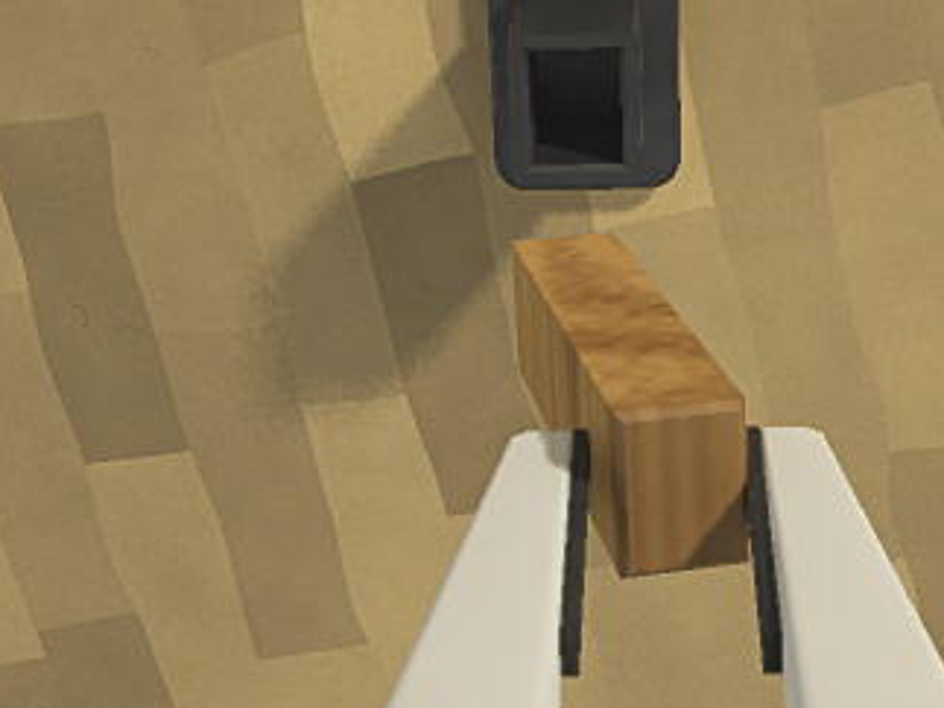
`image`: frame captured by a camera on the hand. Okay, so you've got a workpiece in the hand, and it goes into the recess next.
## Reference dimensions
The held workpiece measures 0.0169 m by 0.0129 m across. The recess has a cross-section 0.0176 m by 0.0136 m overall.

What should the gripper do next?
Swing the workpiece's back end 11.7° to the left and 9.3° further from the camera, pivoting on its leading end. Move the workpiece 1 mm to the left and 10 mm nearer to the camera. Then slide it straight in.

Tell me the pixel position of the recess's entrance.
(575, 110)

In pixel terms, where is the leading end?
(564, 299)

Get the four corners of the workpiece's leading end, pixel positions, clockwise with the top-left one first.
(517, 245), (605, 237), (610, 351), (523, 360)

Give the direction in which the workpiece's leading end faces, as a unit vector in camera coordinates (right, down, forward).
[-0.20, -0.19, 0.96]

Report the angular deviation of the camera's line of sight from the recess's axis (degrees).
19.6°

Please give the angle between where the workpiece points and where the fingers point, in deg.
14.9°

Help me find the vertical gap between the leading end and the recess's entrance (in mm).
43 mm

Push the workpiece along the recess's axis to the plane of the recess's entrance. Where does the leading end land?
(575, 176)
